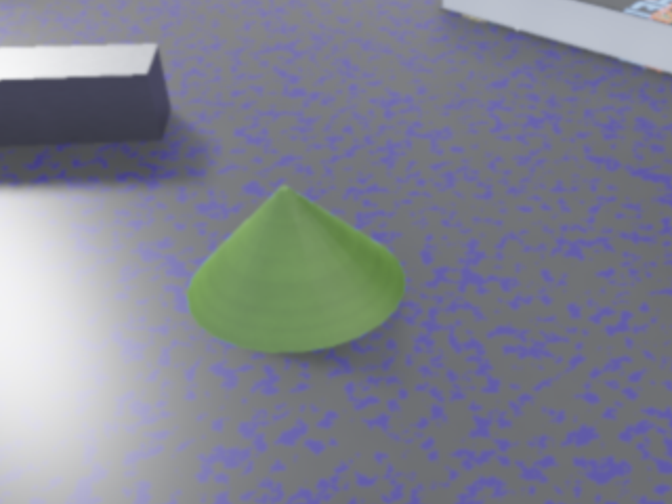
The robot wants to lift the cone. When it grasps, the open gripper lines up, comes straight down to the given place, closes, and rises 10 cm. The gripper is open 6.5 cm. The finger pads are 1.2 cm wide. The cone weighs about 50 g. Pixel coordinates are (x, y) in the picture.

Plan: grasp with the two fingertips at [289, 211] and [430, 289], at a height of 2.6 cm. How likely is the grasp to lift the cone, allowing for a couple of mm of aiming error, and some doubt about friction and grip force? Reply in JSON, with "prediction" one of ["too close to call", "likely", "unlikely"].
{"prediction": "unlikely"}
